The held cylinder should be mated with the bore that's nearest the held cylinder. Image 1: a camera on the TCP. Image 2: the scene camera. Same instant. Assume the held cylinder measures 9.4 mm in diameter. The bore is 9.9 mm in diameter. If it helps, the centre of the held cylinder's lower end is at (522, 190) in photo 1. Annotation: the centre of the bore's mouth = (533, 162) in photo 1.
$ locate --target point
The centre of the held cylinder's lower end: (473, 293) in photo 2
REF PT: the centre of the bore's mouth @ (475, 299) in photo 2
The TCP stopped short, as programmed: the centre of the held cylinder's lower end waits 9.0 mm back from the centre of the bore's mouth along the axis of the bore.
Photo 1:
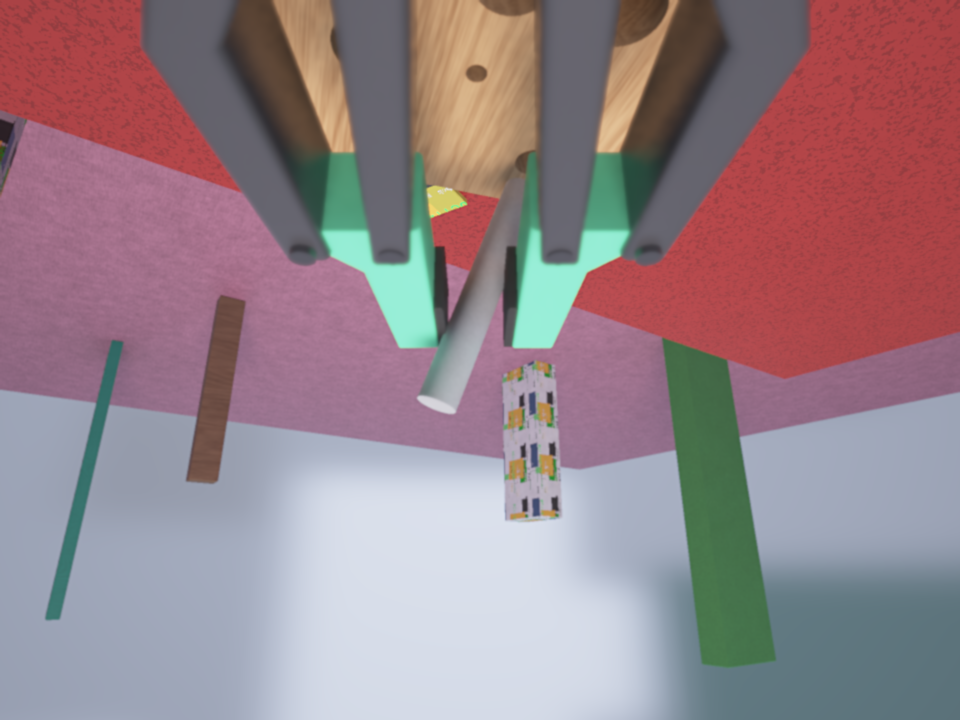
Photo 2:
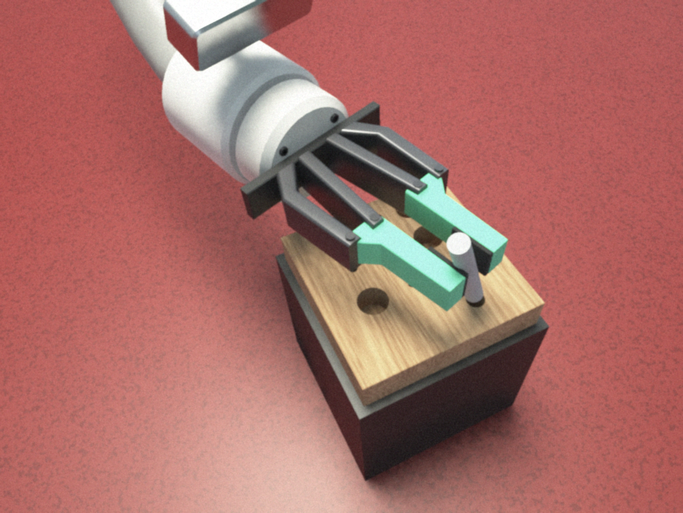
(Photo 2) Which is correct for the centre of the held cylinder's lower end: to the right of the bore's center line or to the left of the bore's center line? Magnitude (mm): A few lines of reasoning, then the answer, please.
Tip at (473, 293), bore at (475, 299)
Gap along the axis ≈ 9.0 mm
Pushed straight in, it lands at (471, 303)
Its miss has a component of 2.9 px left
Scale that way ≈ 2.02 px/mm
Offset = 2.9 / 2.02 = 1.4 mm
=> 1.4 mm left
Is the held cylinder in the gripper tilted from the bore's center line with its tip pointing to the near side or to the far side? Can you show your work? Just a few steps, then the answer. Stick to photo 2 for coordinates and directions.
Tip at (473, 293)
50 mm back along its center line: (462, 255)
If it were straight, that would be at (489, 228)
The difference has a component of 27.7 px to the near side
At about 1.84 px/mm, that's 27.7 / 1.84 = 15.1 mm
Its tail end leans asin(15.1 / 50) = 18° that way, so its tip points to the far side
=> Far side
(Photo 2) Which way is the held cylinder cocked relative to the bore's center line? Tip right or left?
Right
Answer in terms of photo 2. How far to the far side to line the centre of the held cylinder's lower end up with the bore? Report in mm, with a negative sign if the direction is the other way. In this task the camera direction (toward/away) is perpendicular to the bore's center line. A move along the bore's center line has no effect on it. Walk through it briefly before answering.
Photo 2: tip at (473, 293), bore at (475, 299)
Photo 1: tip at (522, 190), bore at (533, 162)
Let g be the gap along the axis, d the offset away from photo 2's camera, and s the offset to the right in photo 2
s ≈ -1.5 mm
In photo 2 it looks 2.6 mm out along the axis: 0.56 g + 0.83 d = 2.6
In photo 1 it looks 6.7 mm out along the axis: 0.77 g - 0.23 d + 0.59 s = 6.7
Solving: g = 9.0 mm, d = -2.9 mm
=> 2.9
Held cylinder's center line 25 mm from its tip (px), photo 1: (490, 268)
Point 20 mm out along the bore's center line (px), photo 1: (535, 226)
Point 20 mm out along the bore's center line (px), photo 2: (480, 276)
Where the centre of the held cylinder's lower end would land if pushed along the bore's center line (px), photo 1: (521, 162)
